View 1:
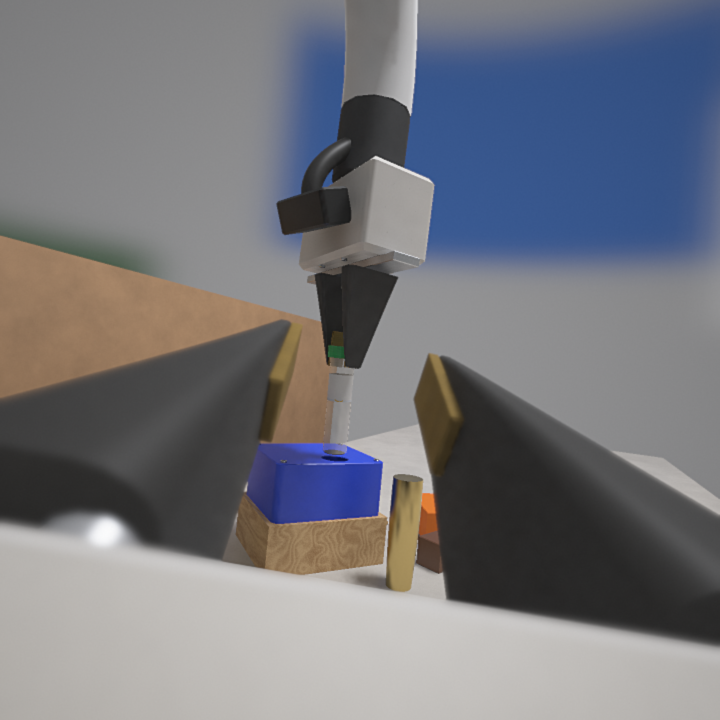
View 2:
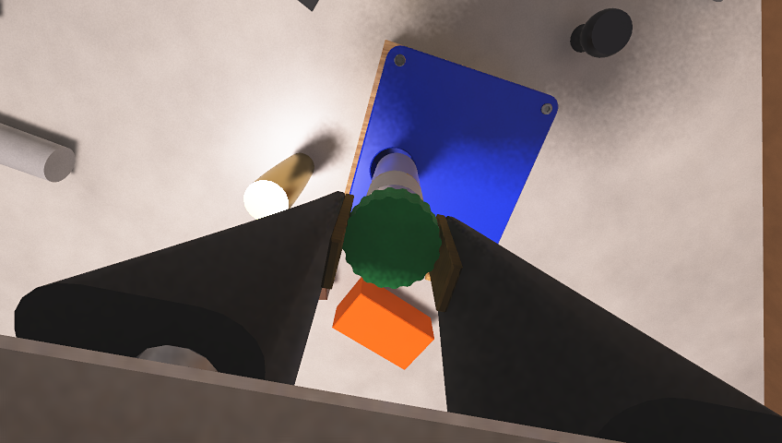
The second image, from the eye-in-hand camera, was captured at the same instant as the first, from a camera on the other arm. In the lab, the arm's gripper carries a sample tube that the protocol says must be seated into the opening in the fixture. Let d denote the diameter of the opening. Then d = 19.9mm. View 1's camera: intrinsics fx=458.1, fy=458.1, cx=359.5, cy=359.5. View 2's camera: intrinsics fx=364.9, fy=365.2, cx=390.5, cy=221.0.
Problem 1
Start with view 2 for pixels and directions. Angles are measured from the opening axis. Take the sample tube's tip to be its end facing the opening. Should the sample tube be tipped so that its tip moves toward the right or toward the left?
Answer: Its tip should move toward the left.
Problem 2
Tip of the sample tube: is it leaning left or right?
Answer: Right.
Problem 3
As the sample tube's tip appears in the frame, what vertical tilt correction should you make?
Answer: Tip tilted up
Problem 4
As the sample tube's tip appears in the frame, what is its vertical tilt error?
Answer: Tip tilted down
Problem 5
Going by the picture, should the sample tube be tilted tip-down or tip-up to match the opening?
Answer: tip-up
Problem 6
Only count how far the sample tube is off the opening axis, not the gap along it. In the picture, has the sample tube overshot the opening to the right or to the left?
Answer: It has overshot to the right.
